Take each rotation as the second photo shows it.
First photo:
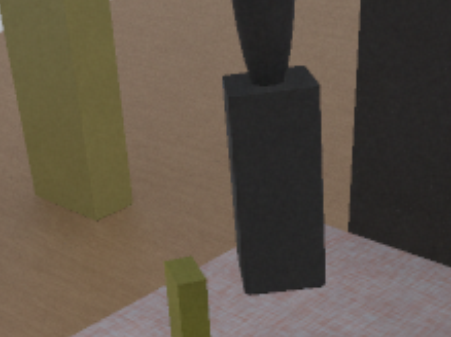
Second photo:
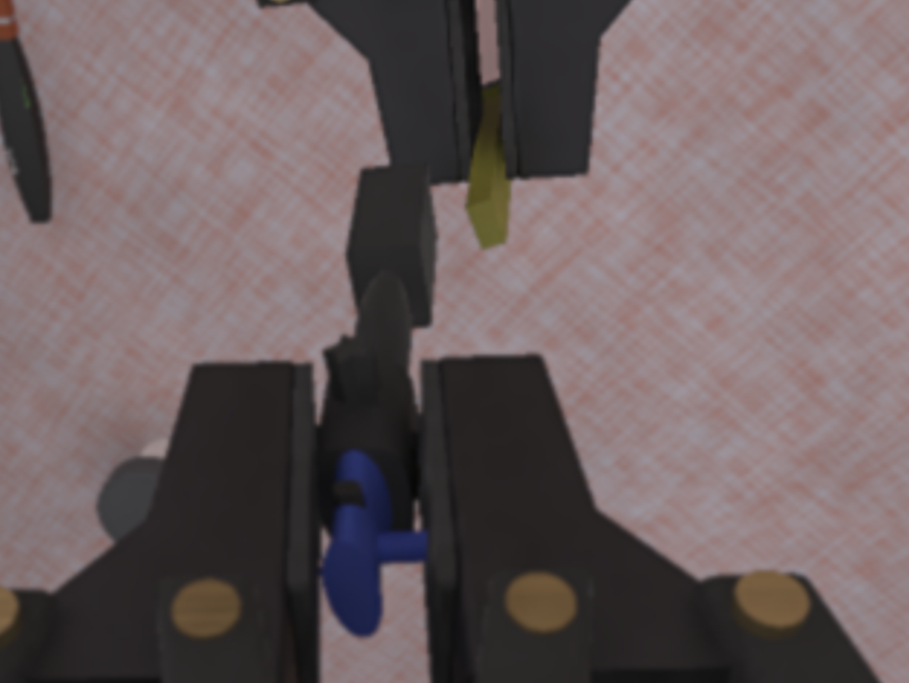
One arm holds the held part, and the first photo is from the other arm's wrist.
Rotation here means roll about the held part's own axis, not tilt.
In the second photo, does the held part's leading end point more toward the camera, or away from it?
away
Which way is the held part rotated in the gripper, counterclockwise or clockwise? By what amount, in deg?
counterclockwise, 8°
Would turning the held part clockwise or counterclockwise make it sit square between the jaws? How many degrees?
clockwise, 8°
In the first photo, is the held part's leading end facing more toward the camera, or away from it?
away
